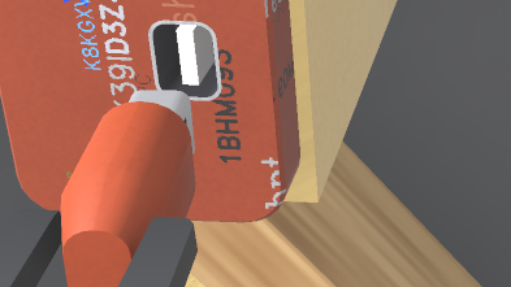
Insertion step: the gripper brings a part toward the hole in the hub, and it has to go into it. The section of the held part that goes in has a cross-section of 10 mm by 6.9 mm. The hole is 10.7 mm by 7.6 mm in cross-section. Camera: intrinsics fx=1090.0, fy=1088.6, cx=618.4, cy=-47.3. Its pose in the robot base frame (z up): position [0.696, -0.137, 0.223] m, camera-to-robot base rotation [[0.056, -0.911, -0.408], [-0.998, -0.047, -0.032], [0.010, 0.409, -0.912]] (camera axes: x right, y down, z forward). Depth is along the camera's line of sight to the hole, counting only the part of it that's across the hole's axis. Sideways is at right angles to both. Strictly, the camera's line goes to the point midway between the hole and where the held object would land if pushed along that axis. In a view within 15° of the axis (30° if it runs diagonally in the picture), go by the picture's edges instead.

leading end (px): (163, 123)
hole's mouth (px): (185, 61)
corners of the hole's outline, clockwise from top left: (150, 23), (211, 25), (219, 97), (160, 95)
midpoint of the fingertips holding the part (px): (109, 224)
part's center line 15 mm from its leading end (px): (129, 201)
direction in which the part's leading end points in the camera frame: [-0.12, -0.43, 0.89]
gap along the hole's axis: 8.4 mm
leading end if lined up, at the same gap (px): (161, 95)
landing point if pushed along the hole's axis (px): (187, 88)

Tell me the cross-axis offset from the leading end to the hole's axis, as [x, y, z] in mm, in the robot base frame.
[4.1, -0.2, 0.0]

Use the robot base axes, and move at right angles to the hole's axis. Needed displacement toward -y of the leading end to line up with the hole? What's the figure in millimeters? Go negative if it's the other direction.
0.2

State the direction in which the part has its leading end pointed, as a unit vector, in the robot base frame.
[0.02, 0.11, -0.99]

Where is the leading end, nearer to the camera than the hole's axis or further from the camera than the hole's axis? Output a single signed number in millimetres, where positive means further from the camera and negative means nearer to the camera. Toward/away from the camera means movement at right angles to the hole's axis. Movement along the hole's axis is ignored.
3.5

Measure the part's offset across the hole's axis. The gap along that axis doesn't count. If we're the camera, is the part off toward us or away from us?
away from us

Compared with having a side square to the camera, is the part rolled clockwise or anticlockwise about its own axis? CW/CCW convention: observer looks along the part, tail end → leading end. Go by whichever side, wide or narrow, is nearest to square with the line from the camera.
anticlockwise

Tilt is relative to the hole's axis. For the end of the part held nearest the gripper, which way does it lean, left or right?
right

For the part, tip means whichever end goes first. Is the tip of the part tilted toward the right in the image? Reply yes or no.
no

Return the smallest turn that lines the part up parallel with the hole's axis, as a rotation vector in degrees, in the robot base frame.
[-6, 1, 0]
